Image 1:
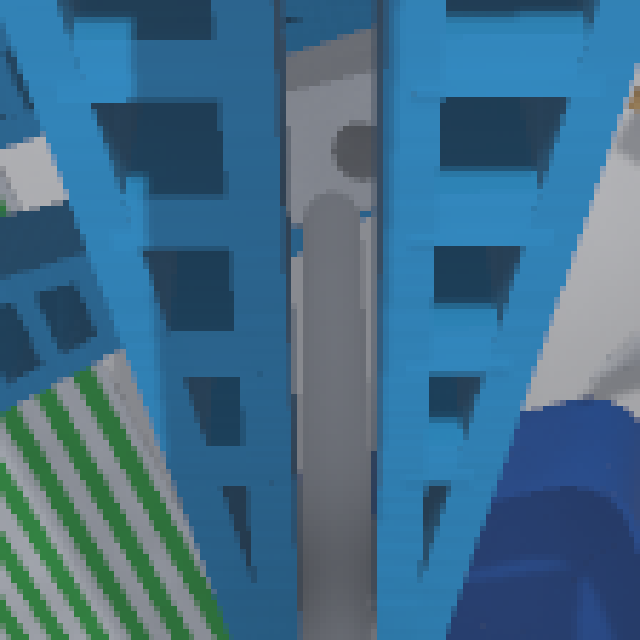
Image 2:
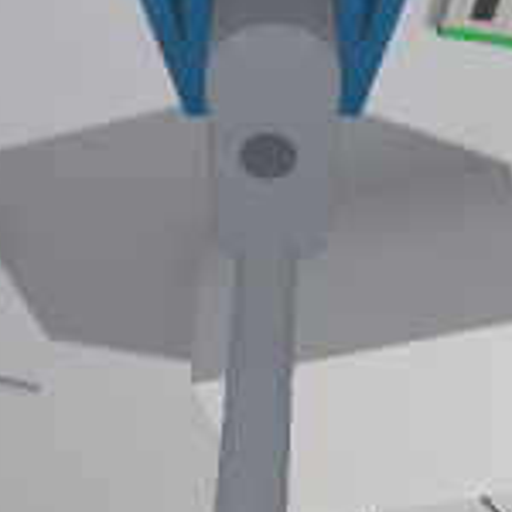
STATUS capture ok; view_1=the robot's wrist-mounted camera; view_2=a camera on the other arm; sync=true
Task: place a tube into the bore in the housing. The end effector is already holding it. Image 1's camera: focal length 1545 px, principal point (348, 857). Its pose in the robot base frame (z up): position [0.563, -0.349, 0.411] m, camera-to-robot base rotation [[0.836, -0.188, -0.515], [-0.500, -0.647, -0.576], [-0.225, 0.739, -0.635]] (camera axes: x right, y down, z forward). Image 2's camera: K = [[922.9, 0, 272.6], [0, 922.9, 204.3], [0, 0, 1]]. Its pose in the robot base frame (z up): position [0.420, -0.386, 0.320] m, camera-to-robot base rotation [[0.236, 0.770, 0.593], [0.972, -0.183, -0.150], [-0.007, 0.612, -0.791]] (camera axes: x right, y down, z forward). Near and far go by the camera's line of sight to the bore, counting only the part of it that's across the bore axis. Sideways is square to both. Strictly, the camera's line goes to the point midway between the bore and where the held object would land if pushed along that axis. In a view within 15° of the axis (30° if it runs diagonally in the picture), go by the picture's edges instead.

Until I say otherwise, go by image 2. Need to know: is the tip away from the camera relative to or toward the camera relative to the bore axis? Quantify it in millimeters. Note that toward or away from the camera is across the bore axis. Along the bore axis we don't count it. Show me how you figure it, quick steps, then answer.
Image 2: tip at (267, 254), bore at (268, 156)
Image 1: tip at (332, 220), bore at (361, 152)
Let g be the gap along the axis, d the offset away from image 2's camera, and s the offset to the right in image 2
s ≈ 0.0 mm
In image 2 it looks 10.7 mm out along the axis: 0.6 g + 0.8 d = 10.7
In image 1 it looks 7.9 mm out along the axis: 0.43 g - 0.56 d - 0.7 s = 7.9
Solving: g = 18.1 mm, d = -0.2 mm
Final answer: toward, 0.2 mm
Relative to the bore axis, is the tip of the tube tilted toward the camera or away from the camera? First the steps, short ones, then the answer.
If it were straight, the tube would be seen about 43° from end-on
It's seen about 55° from end-on
Its tail end leans 55 - 43 = 12° away from the camera, so its tip points toward the camera
Final answer: toward
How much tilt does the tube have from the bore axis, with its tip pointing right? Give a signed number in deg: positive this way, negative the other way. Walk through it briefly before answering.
Tip at (267, 254)
20 mm back along its center line: (256, 424)
If it were straight, that would be at (266, 402)
The difference has a component of 9.8 px left
At about 10.59 px/mm, that's 9.8 / 10.59 = 0.9 mm
Its tail end leans asin(0.9 / 20) = 3° that way, so its tip points right
Final answer: 3
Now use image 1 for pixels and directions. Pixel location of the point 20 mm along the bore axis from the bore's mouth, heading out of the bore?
(329, 228)
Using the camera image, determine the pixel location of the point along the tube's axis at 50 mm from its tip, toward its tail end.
(335, 466)
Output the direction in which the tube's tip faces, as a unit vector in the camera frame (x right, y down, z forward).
[-0.01, -0.74, 0.67]
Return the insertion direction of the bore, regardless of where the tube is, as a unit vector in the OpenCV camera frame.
[0.19, -0.73, 0.65]
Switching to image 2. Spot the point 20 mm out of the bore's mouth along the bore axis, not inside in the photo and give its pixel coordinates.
(267, 268)
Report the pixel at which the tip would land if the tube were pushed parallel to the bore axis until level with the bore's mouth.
(268, 156)
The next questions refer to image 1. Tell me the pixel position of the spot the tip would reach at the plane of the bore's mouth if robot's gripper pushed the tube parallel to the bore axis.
(360, 152)
